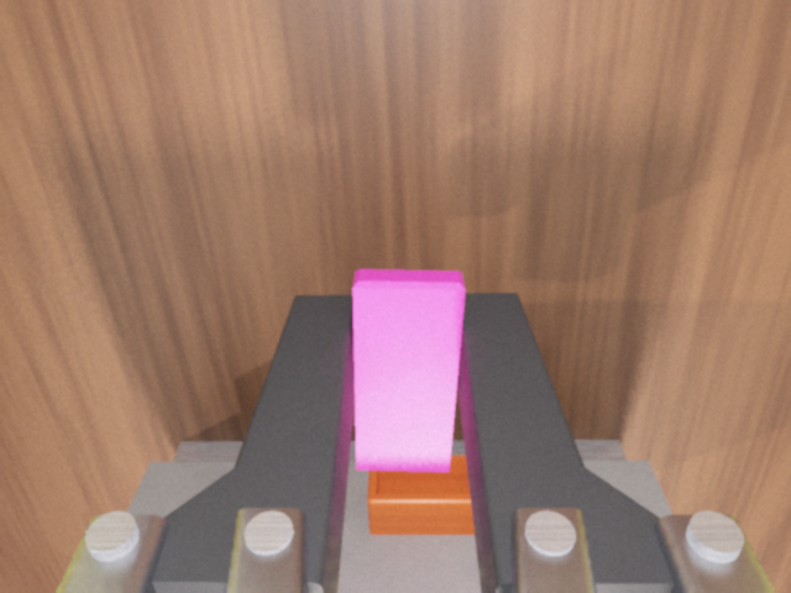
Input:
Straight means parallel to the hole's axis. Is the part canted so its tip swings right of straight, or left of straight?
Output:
Left
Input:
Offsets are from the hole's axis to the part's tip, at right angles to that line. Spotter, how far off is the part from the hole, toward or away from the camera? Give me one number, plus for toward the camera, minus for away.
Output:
+3 mm
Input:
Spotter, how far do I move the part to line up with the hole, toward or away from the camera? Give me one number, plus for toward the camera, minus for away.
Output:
-3 mm
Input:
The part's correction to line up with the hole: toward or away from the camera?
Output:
Away
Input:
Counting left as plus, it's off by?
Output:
5 mm
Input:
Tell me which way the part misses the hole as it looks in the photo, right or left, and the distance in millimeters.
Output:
Left, 5 millimeters
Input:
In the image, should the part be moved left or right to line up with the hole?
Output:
Right
